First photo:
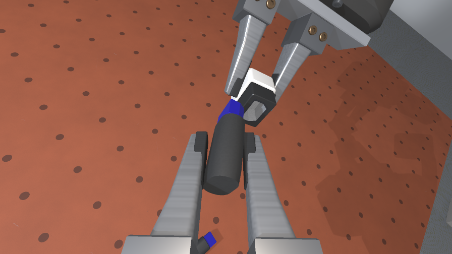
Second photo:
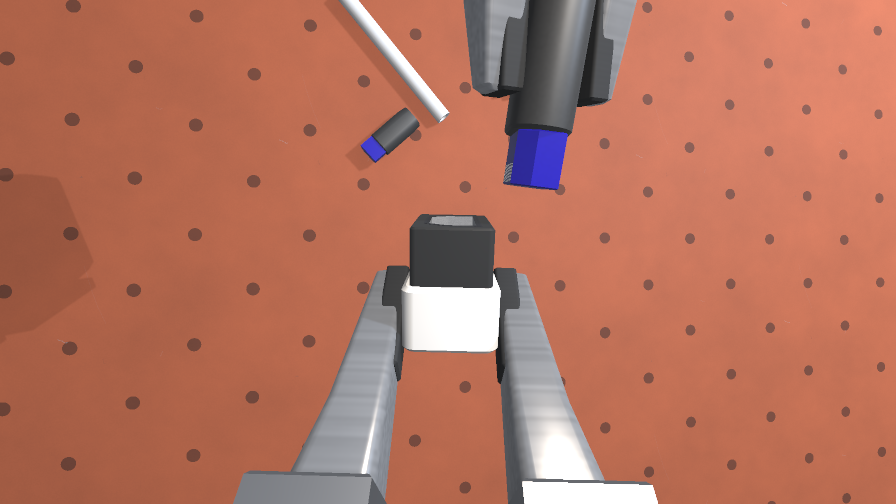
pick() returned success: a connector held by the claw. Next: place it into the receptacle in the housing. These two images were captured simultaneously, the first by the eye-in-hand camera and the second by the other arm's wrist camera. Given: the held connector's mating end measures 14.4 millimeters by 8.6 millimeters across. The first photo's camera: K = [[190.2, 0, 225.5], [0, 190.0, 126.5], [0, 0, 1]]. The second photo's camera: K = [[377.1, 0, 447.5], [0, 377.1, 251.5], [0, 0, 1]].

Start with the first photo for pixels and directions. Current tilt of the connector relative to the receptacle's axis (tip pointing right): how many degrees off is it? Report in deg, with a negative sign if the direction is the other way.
6.2

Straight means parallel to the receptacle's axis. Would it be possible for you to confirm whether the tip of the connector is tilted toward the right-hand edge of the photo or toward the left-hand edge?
It is tilted toward the right-hand edge.

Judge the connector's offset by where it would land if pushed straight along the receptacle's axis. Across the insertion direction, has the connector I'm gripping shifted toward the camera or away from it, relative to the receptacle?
It has shifted toward the camera.
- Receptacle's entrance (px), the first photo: (254, 112)
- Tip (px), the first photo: (231, 111)
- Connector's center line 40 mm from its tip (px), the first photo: (220, 182)
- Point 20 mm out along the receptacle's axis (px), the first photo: (257, 140)
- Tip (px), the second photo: (527, 187)
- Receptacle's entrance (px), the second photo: (452, 220)
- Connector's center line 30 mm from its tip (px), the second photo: (553, 26)
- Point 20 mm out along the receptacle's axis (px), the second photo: (454, 119)
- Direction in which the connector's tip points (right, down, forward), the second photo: [-0.13, 0.98, 0.18]
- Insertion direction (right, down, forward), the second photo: [-0.02, 0.98, 0.21]
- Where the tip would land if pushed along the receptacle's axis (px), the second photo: (524, 222)
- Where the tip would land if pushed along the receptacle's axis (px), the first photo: (231, 102)

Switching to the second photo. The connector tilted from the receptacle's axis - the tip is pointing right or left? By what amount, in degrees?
Left, 6.0 degrees

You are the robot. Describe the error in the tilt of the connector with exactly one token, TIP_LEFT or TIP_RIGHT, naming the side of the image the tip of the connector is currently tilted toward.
TIP_LEFT
